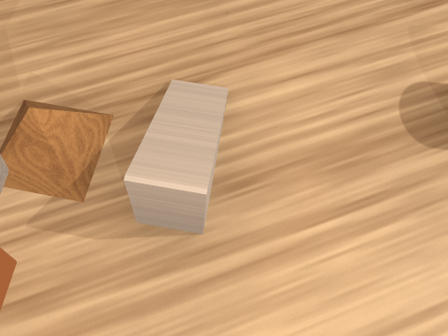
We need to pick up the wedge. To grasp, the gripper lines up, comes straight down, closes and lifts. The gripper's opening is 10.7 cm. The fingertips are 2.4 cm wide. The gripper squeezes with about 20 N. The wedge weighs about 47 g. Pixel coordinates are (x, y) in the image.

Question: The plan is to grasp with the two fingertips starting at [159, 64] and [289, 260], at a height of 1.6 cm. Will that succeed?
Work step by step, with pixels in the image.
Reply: Way in: clear.
The fingers overlap it by 2.0 cm from their tips.
They meet a corner or a slope.
That's too steep for friction to hold.
Answer: No
